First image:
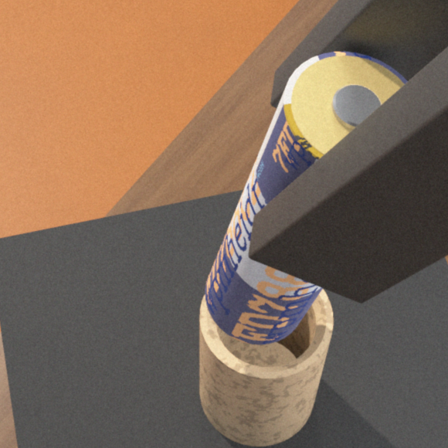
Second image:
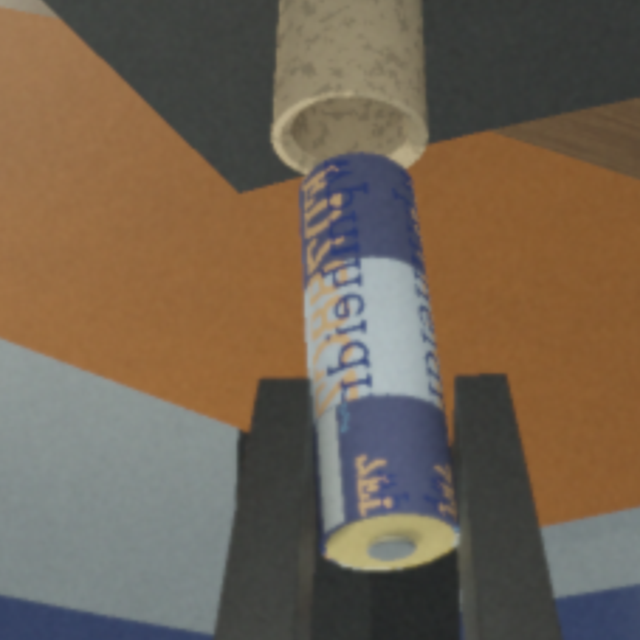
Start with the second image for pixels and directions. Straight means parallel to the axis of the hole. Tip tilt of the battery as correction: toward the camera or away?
As correction, the tip should be tilted 10° toward the camera.

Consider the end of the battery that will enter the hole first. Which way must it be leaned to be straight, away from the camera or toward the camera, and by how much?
Toward the camera, 10°

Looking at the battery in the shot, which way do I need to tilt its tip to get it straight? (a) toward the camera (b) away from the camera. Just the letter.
a

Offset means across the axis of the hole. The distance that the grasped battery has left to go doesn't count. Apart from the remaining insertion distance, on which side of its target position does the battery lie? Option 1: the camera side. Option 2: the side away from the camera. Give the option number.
2

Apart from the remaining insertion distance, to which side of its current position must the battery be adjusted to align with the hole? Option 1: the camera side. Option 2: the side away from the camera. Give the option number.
1

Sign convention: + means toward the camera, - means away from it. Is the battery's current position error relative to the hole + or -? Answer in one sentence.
The error is -.

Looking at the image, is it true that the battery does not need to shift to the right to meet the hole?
Yes

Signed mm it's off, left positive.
-1 mm

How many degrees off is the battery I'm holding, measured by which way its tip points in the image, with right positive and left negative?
-4°
